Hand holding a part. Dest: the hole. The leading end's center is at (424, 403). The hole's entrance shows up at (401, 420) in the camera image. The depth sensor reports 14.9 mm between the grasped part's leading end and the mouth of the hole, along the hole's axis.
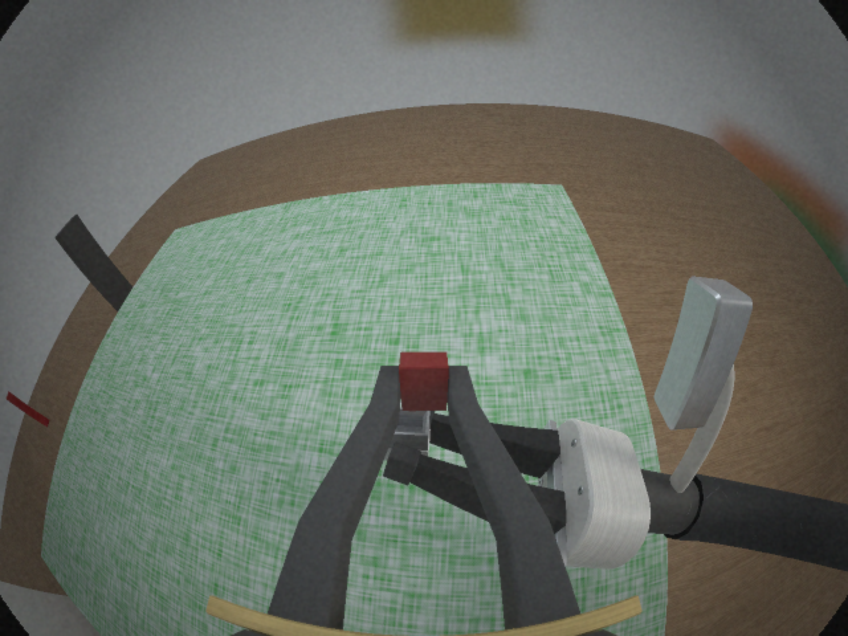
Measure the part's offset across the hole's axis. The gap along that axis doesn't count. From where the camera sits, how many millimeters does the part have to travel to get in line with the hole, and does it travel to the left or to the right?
11.3 mm, to the left
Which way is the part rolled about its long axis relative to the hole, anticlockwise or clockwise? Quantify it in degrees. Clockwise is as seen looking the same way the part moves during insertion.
4° anticlockwise
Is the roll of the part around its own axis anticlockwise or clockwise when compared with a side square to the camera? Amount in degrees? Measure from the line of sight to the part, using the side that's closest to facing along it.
1° clockwise
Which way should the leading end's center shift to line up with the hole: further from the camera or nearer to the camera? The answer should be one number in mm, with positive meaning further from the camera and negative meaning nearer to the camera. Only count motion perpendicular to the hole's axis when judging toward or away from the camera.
3.9
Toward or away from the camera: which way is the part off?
Toward the camera
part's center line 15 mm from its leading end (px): (423, 378)
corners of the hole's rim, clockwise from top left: (382, 410), (423, 412), (421, 430), (378, 427)
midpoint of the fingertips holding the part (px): (424, 376)
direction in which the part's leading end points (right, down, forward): [0.01, 0.86, 0.50]
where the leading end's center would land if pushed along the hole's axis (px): (424, 425)
